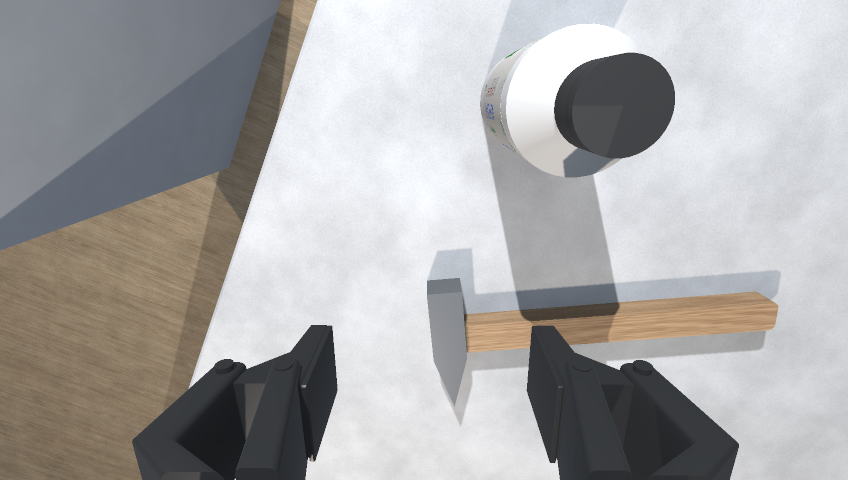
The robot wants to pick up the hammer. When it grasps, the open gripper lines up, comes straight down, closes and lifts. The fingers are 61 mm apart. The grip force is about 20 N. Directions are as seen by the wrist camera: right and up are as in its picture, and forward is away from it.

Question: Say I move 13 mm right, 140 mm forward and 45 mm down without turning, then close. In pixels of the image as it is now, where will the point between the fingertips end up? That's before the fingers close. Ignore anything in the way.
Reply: [447, 369]

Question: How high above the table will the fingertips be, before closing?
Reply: 13 mm

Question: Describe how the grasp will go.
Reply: It's held firmly, and lifts cleanly.

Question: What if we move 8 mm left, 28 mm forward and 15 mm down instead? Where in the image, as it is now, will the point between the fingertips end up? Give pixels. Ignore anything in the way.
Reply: [409, 378]

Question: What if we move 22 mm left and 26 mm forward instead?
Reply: [371, 339]

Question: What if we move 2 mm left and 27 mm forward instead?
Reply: [425, 339]

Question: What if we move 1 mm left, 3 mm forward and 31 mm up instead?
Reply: [429, 259]
